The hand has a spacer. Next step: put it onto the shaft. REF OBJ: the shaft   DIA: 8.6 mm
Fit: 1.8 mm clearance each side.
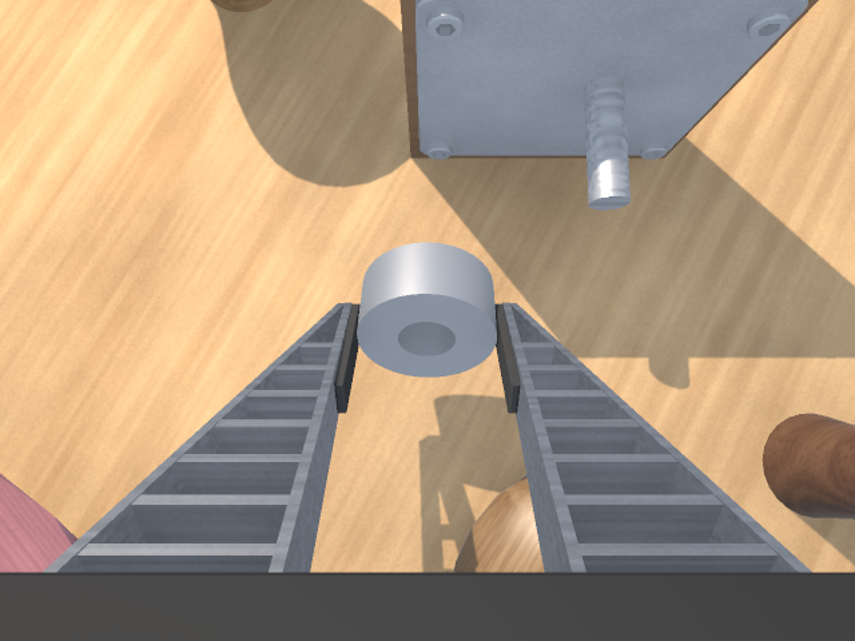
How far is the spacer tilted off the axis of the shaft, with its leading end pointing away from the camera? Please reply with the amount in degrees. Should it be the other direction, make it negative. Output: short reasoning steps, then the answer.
If it were straight, the spacer would be seen about 79° from end-on
It's seen about 48° from end-on
Its tail end leans 79 - 48 = 31° towards the camera, so its leading end points away from the camera
Final answer: +31

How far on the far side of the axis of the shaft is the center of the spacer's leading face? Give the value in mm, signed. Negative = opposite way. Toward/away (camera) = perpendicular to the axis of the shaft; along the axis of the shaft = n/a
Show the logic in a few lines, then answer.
Leading end at [428, 288], shaft at [609, 203]
Gap along the axis ≈ 16.7 mm
Pushed straight on, it lands at [428, 218]
Its miss has a component of 5.4 px away from the camera
Scale that way ≈ 1.47 px/mm
Offset = 5.4 / 1.47 = 3.7 mm
Final answer: +3.7

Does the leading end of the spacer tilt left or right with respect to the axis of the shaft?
Left

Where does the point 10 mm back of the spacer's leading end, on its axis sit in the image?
[427, 323]

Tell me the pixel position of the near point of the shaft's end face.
[612, 196]

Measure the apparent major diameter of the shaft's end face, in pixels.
42 px

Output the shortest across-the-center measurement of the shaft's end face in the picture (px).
13 px

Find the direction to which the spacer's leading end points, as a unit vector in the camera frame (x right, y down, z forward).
[0.02, -0.78, 0.62]

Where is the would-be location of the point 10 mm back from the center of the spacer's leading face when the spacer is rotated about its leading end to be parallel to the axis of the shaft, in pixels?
[428, 332]

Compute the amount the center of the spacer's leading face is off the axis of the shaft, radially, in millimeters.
40.2 mm

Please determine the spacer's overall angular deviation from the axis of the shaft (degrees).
30°
